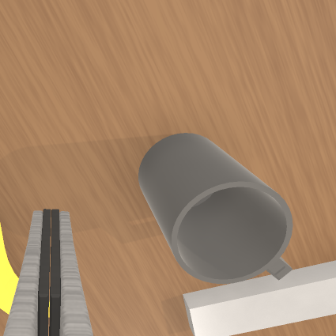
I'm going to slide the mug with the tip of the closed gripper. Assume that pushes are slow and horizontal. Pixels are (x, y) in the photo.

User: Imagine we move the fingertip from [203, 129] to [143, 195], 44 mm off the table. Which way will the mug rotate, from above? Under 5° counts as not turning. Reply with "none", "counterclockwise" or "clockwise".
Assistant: counterclockwise
